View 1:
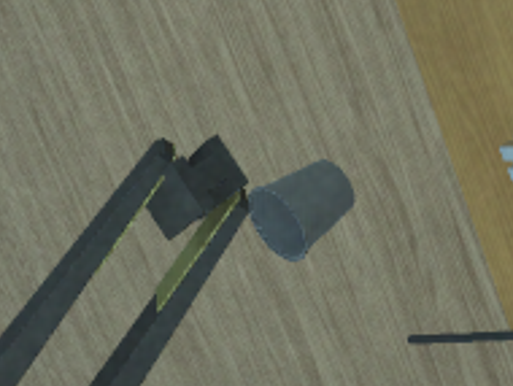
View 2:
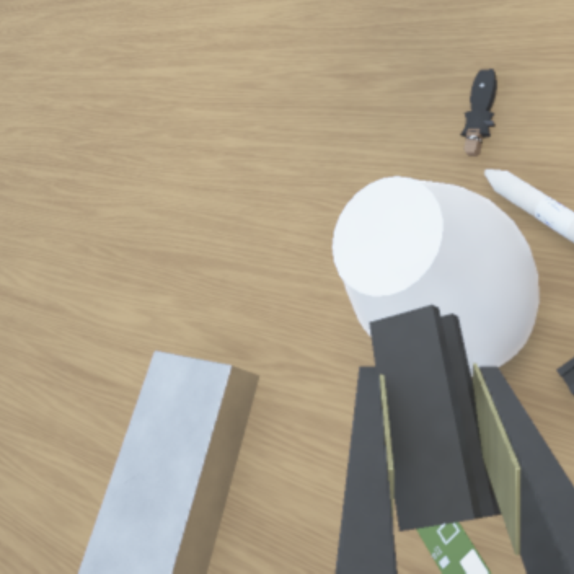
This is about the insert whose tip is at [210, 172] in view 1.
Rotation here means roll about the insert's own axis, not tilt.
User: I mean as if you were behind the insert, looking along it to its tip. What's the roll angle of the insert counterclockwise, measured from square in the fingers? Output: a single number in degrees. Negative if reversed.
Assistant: 29.2

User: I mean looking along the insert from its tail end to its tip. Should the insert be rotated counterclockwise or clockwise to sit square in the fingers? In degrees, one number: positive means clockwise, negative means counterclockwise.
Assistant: 29.2

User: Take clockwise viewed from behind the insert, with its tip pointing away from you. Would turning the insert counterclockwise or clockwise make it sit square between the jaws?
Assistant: clockwise

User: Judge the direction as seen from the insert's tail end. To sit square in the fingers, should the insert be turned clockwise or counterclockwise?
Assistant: clockwise
